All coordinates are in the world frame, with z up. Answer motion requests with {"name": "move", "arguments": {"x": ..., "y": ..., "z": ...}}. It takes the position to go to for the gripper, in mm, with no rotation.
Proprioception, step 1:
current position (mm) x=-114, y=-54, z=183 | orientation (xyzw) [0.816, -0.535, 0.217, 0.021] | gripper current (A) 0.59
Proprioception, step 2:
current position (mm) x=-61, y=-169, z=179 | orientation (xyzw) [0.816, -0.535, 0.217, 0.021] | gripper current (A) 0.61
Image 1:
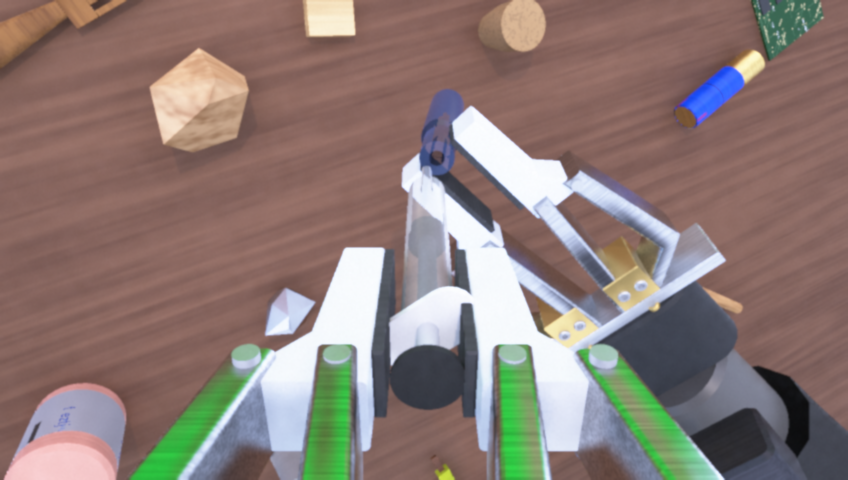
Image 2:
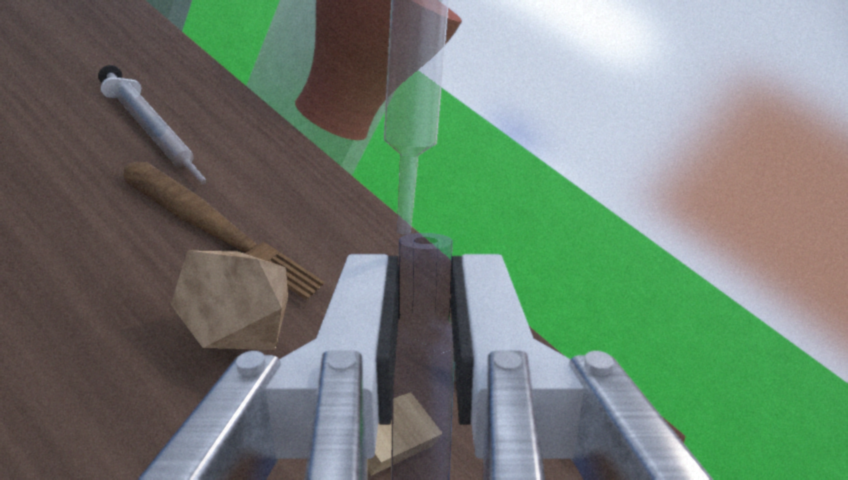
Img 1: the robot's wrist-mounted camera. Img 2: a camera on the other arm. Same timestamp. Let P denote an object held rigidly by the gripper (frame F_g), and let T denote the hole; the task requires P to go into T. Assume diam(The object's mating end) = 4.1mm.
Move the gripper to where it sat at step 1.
{"name": "move", "arguments": {"x": -114, "y": -54, "z": 183}}

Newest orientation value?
[0.816, -0.535, 0.217, 0.021]
